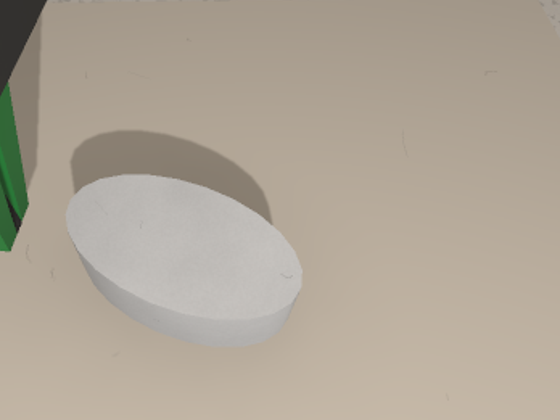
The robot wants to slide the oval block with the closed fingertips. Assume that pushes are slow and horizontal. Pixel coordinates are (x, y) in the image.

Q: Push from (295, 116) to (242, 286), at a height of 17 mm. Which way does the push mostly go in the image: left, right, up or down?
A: down

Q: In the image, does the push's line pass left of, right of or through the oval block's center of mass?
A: Right of it

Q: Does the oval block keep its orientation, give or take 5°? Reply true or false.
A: false
